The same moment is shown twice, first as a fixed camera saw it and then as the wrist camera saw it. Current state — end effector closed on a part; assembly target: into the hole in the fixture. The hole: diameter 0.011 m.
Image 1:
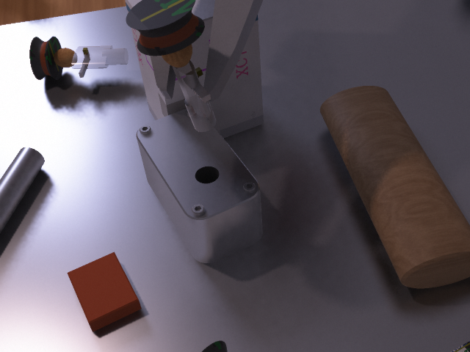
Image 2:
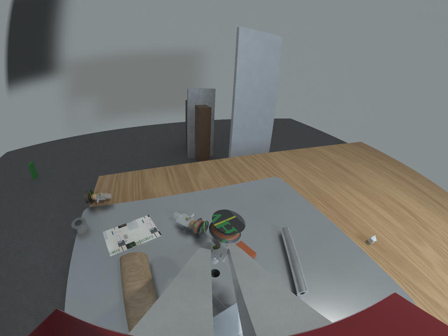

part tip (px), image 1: (205, 124)
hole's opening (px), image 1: (207, 174)
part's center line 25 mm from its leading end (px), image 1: (187, 76)
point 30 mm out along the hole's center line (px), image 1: (199, 124)
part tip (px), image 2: (213, 260)
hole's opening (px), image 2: (214, 273)
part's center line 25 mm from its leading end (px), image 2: (219, 245)
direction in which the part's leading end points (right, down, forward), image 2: [-0.25, 0.86, 0.44]
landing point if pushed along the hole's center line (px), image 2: (212, 274)
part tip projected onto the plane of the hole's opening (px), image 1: (212, 172)
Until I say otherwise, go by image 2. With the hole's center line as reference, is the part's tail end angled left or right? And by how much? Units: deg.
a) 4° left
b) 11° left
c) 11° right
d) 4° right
c
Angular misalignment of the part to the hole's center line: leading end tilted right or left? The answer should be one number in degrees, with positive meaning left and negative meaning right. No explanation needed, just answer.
11
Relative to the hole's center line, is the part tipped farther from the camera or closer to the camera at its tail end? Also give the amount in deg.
0°
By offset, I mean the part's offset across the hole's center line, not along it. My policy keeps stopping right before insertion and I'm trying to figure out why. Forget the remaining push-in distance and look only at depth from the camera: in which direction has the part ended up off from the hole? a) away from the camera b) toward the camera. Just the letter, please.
b
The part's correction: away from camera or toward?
Away from the camera.
